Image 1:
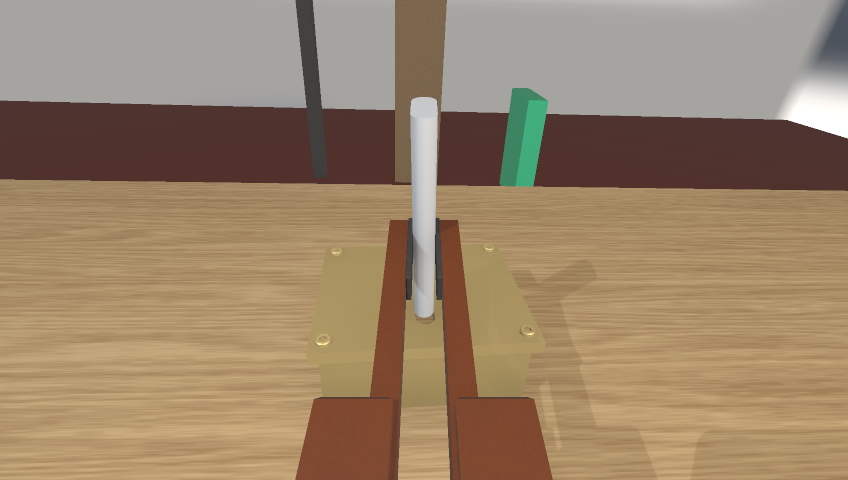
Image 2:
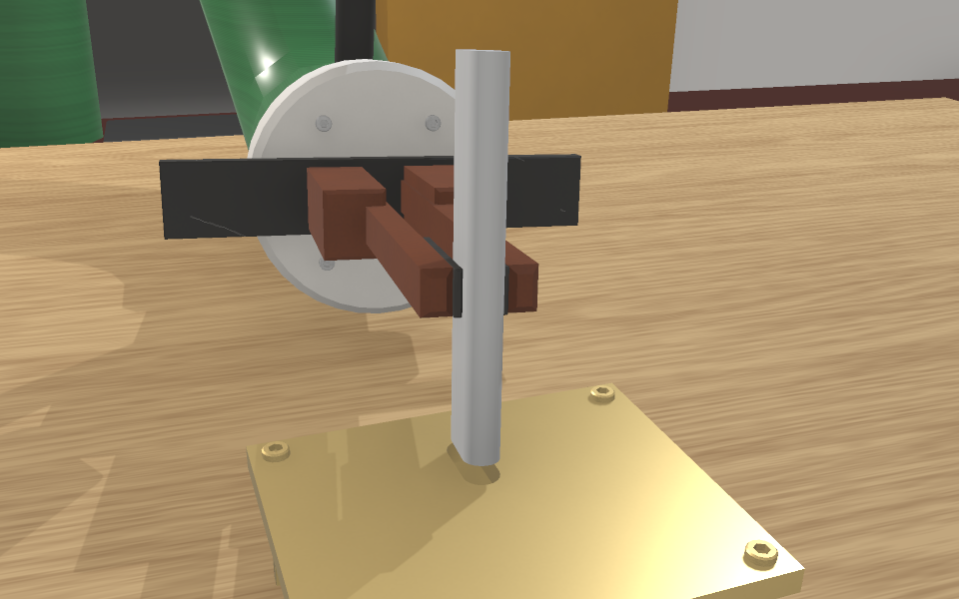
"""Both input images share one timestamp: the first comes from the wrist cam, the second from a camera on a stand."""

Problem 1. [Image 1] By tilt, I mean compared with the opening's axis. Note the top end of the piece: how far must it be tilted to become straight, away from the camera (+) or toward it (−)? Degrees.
8°
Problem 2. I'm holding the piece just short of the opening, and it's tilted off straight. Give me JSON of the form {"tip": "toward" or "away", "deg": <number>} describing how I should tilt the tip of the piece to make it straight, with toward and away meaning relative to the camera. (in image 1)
{"tip": "toward", "deg": 8}
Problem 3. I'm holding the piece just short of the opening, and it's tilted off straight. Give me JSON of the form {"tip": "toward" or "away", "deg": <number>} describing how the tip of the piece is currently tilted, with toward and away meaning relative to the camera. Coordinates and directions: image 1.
{"tip": "away", "deg": 8}
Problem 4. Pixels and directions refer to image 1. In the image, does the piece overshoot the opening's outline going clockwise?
Yes.
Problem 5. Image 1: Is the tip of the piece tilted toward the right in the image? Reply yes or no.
yes
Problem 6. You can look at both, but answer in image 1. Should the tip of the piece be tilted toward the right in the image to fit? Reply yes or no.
no
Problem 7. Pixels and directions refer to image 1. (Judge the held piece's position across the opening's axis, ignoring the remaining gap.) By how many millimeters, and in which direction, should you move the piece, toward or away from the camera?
1 mm toward the camera
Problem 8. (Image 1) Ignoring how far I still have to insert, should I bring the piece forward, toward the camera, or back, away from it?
I should bring it forward.
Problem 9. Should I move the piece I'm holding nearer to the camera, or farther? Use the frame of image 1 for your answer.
I should move it nearer.
